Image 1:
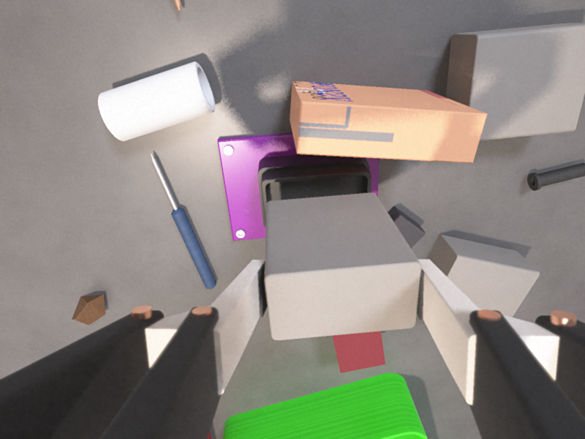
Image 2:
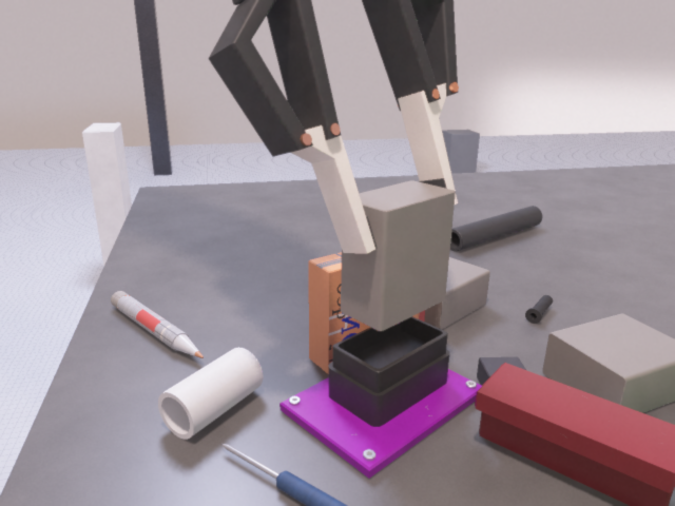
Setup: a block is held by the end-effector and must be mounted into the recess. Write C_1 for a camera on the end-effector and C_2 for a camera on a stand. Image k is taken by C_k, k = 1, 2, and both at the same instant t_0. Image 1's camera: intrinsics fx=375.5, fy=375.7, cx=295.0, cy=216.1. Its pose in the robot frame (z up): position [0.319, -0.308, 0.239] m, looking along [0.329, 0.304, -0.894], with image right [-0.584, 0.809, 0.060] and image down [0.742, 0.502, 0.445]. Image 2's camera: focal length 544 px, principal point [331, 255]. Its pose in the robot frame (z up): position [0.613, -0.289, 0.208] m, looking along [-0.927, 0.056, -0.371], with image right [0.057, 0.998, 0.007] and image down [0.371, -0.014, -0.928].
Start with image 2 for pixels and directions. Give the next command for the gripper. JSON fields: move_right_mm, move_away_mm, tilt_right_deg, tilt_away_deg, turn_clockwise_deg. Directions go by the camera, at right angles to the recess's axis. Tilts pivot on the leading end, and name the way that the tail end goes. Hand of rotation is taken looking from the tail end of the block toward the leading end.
{"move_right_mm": -0.3, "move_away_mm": 0.2, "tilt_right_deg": 0, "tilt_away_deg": 0, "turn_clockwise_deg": 0}

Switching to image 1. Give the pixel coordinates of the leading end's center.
[322, 223]

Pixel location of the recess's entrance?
[317, 205]

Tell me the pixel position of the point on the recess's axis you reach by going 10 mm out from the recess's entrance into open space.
[319, 214]

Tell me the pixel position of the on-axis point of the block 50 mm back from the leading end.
[340, 289]

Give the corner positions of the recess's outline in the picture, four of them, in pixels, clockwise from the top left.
[264, 183], [367, 174], [366, 226], [270, 234]

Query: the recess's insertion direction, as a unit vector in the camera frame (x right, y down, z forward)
[-0.06, -0.44, 0.89]

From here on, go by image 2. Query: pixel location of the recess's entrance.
[391, 339]

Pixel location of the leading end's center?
[394, 305]

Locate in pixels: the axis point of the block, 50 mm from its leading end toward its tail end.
[399, 209]

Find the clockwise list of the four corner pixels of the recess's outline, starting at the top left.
[335, 345], [402, 313], [444, 332], [378, 369]

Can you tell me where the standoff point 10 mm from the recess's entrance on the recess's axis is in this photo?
[392, 321]

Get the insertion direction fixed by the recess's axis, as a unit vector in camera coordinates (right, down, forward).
[-0.01, 0.93, 0.37]

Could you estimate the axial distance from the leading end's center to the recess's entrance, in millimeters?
19 mm

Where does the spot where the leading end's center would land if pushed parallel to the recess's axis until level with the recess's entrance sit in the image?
[392, 339]

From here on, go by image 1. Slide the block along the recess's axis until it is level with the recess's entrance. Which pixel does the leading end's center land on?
[317, 206]
